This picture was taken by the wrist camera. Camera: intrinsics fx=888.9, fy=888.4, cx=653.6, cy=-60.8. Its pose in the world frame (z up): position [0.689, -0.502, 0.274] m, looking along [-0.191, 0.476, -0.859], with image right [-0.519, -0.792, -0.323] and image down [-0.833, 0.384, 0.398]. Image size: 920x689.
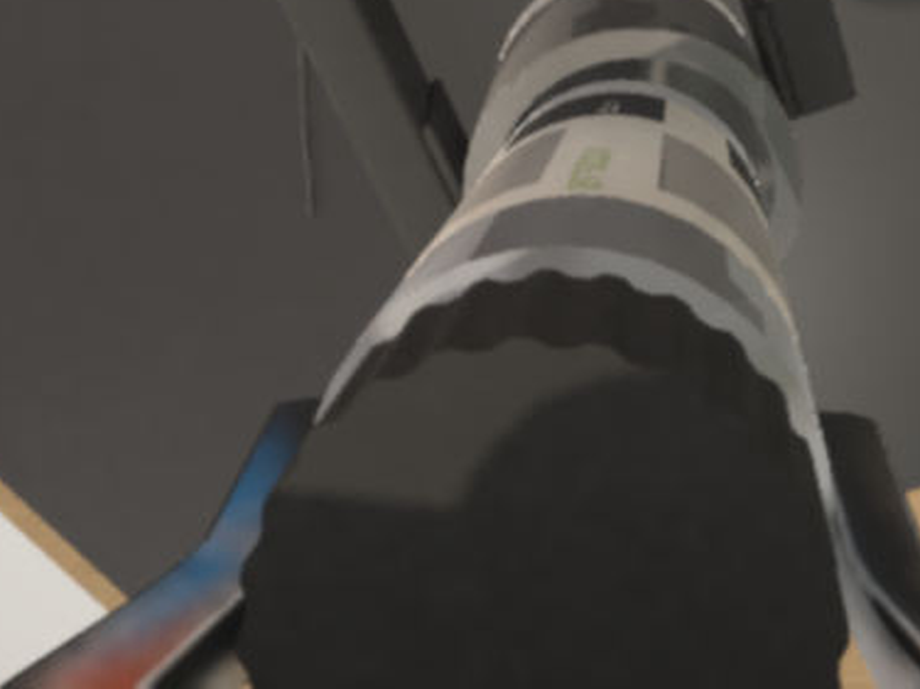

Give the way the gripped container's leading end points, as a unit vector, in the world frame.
[-0.18, 0.43, -0.88]
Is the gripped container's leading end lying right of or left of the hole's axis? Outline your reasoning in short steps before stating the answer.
Leading end at [624, 212], hole at [635, 192]
Gap along the axis ≈ 4.6 mm
Pushed straight in, it lands at [623, 199]
Its miss has a component of 12.3 px left
Scale that way ≈ 5.68 px/mm
Offset = 12.3 / 5.68 = 2.2 mm
So: left
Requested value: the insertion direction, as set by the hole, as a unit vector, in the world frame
[0.00, 0.44, -0.90]
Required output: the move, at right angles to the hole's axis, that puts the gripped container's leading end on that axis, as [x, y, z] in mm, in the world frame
[0.0, -2.2, -1.1]
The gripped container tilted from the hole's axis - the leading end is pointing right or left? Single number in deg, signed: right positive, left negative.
5
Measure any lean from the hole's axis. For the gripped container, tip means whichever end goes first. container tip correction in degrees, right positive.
-5
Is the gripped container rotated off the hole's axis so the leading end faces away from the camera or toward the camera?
away
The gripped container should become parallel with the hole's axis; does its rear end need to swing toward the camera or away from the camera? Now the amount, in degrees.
away, 9°
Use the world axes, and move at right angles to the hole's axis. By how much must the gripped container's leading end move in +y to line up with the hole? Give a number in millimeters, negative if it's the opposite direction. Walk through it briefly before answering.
Move right ≈ 2.2 mm, along [-0.47, -0.79, -0.39]
Move away from the camera ≈ -1.1 mm, along [-0.88, 0.42, 0.21]
y: 2.2 × -0.79 + -1.1 × 0.42 = -2.2 mm
So: -2.2
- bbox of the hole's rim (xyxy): [494, 58, 773, 319]
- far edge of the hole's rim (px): [644, 318]
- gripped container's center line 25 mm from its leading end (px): [612, 272]
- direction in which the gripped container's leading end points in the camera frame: [0.04, -0.04, 1.00]
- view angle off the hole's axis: 27°
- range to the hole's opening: 16.3 cm
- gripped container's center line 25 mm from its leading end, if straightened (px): [629, 296]
